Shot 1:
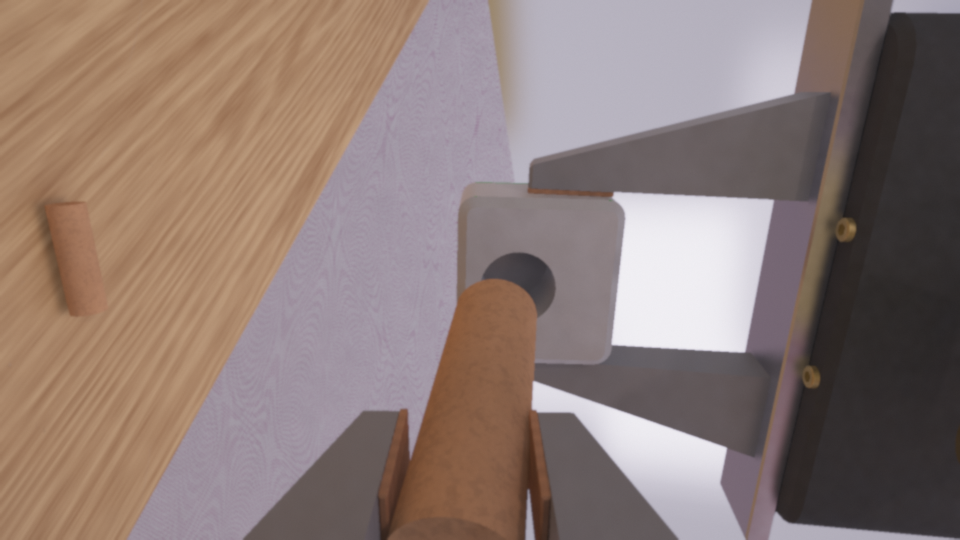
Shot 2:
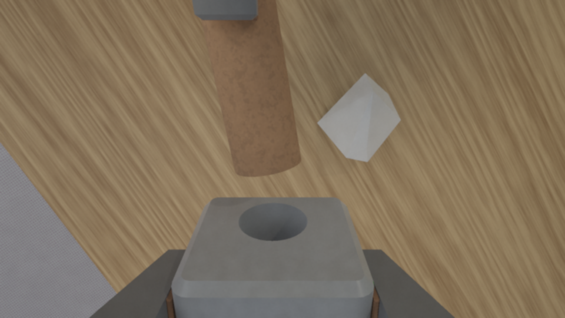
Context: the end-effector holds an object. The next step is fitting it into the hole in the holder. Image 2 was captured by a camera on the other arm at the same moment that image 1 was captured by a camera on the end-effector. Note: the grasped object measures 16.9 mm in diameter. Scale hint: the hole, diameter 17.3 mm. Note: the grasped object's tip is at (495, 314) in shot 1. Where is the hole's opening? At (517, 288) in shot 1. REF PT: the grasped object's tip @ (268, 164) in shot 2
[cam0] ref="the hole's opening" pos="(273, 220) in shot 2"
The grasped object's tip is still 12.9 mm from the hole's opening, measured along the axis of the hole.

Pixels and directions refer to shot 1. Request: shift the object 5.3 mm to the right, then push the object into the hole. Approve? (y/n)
No. Swing the object's rear end 7° to the right and 9° nearer to the camera, pivoting on its tip. Then make that move, and guide it straight in.
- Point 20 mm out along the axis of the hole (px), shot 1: (523, 323)
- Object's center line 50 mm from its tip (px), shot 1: (460, 521)
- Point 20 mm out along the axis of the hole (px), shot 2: (272, 145)
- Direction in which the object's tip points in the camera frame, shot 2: [0.17, 0.95, 0.27]
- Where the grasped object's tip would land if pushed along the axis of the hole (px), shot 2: (268, 209)
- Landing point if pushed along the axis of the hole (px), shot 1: (494, 293)
